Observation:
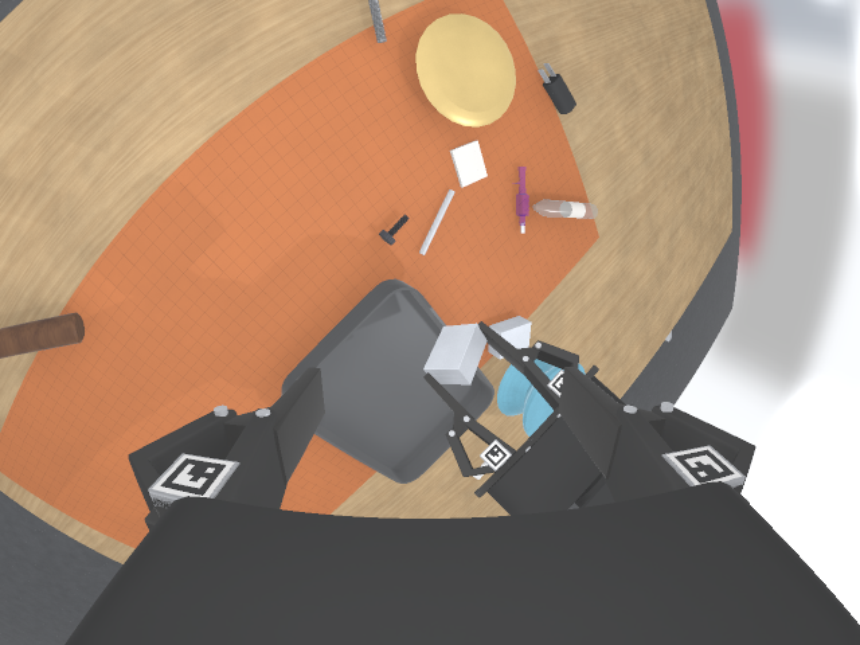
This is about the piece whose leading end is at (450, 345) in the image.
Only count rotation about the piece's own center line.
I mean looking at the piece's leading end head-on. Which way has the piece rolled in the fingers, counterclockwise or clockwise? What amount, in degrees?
counterclockwise, 31°

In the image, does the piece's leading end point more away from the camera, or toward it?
toward

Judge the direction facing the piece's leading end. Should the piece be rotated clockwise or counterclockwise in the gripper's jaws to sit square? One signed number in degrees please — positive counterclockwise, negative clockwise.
-31

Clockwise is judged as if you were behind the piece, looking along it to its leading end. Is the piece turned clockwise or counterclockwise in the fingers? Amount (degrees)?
clockwise, 31°
